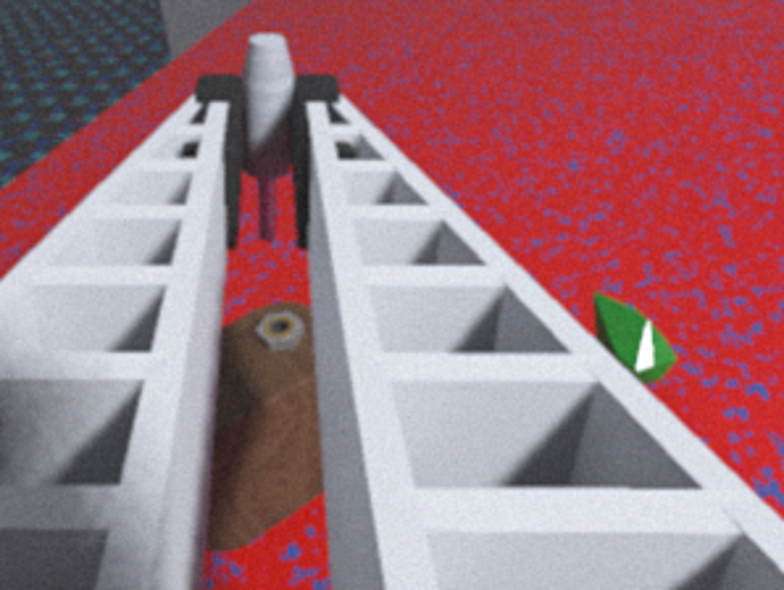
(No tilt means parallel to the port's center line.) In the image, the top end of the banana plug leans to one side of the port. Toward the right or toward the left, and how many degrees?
Toward the right, 8°
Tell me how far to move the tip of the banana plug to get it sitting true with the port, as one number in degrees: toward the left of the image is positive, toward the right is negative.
-8°
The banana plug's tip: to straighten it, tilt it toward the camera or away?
Toward, by 4°.
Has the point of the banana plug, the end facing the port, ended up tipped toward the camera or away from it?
Away from it
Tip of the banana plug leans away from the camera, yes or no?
Yes
